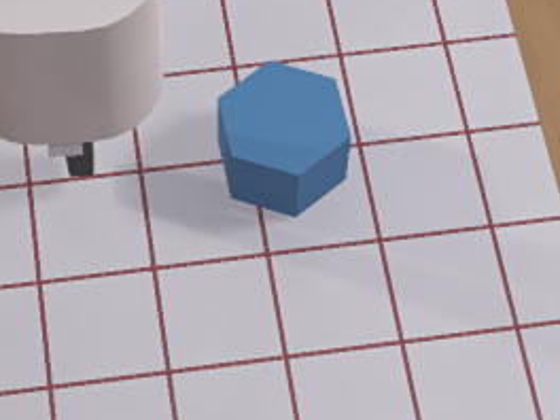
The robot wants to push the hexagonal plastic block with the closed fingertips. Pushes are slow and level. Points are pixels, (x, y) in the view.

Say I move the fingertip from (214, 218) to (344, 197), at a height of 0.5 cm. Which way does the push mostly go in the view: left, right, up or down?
right

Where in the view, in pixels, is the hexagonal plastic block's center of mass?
(282, 138)

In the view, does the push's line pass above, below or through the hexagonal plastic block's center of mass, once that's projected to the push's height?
Below it

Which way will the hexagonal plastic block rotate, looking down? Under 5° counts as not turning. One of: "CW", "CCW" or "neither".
CCW
